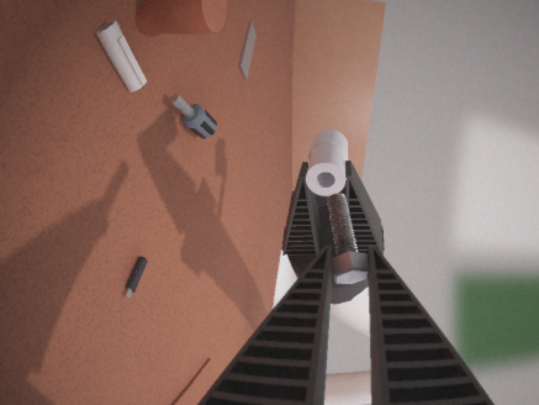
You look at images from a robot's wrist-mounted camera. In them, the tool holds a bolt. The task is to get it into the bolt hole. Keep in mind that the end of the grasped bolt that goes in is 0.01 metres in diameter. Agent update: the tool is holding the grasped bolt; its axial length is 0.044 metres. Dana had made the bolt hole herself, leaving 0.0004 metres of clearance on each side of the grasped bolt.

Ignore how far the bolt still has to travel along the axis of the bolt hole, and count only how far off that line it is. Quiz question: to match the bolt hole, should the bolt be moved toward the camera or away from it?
Away from it
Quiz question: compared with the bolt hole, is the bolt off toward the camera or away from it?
Toward it
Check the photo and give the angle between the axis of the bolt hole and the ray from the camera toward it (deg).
32
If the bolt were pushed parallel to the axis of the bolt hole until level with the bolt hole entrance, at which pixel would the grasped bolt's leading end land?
(337, 178)
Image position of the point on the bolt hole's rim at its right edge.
(335, 180)
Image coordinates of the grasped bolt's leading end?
(336, 198)
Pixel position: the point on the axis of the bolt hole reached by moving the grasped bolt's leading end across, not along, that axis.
(323, 200)
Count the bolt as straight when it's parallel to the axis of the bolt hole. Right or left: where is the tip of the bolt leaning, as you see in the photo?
left
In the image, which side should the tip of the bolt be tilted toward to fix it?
Right
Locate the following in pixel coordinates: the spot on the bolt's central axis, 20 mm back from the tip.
(342, 231)
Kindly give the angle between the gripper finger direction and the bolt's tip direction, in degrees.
27
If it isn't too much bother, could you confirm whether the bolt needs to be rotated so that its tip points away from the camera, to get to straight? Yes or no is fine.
Yes
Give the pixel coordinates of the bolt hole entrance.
(325, 180)
